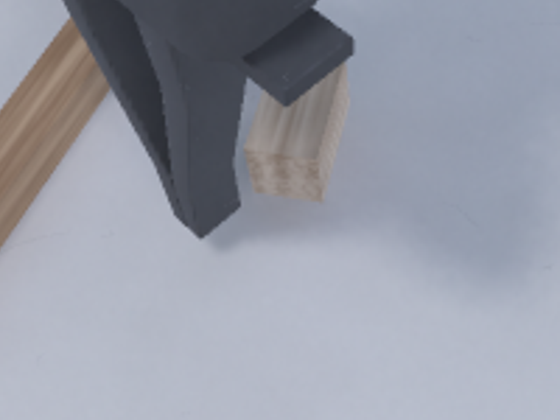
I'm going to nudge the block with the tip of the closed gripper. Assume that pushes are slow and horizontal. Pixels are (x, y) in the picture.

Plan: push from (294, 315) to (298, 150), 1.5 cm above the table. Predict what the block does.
It slides along with almost no turn.
